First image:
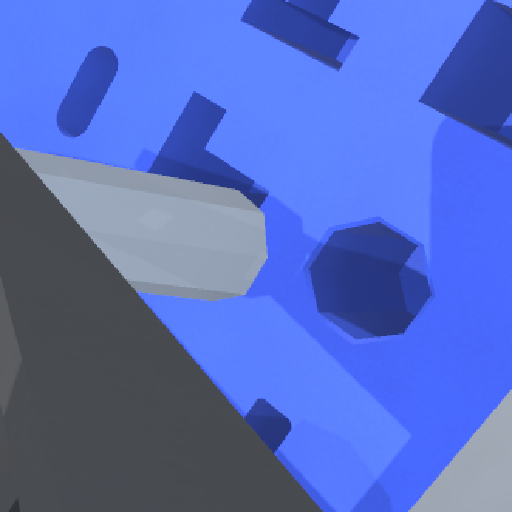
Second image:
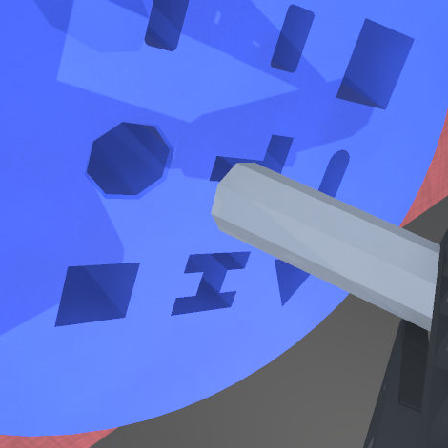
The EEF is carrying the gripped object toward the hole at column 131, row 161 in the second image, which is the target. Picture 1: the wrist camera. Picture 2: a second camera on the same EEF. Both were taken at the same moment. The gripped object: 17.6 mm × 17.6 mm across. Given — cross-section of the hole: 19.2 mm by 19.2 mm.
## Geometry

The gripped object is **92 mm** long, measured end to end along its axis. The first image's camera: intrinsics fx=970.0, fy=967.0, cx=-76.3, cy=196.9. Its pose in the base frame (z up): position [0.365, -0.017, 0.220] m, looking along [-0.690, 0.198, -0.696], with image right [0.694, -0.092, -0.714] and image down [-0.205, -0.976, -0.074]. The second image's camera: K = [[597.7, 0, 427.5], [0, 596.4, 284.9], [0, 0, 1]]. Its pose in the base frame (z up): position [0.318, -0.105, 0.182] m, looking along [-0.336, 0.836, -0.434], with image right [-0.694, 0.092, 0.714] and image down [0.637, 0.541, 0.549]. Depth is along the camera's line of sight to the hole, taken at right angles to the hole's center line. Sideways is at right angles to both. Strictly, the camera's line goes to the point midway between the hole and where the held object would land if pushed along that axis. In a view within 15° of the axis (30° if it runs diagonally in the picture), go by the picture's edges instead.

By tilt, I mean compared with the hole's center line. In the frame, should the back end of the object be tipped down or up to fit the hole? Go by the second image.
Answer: down

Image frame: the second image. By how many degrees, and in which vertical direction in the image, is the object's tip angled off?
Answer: 14° down

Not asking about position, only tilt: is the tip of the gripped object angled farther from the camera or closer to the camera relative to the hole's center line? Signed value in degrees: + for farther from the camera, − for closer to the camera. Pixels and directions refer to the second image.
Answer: -11

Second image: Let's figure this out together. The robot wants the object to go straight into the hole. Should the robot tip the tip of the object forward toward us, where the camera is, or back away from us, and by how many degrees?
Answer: Back away from us, 11 degrees.

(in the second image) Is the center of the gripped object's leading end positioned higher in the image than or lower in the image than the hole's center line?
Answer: higher

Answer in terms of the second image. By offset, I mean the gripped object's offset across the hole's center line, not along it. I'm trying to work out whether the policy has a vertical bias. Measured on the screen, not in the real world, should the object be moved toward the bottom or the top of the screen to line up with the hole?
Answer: Bottom

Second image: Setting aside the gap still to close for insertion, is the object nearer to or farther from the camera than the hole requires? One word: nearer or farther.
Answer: farther

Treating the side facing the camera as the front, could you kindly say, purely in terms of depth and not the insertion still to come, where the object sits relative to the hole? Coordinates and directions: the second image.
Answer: Behind it
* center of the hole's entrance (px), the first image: [365, 280]
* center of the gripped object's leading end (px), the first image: [225, 245]
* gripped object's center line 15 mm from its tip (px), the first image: [154, 234]
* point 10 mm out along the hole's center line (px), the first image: [341, 280]
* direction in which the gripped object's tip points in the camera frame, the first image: [0.89, 0.14, 0.44]
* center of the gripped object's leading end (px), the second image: [237, 196]
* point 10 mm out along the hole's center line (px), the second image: [152, 180]
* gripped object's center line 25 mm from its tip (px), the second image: [322, 235]
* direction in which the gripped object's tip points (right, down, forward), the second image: [-0.89, -0.41, 0.21]
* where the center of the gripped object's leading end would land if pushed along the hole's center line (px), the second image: [187, 154]
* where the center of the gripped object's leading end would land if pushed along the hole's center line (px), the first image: [287, 250]

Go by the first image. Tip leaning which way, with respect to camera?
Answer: Toward the camera.

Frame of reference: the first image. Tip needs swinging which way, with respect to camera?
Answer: Away from the camera.

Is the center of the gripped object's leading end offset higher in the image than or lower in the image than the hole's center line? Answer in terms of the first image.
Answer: higher

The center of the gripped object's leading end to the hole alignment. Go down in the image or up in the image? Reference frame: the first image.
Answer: down
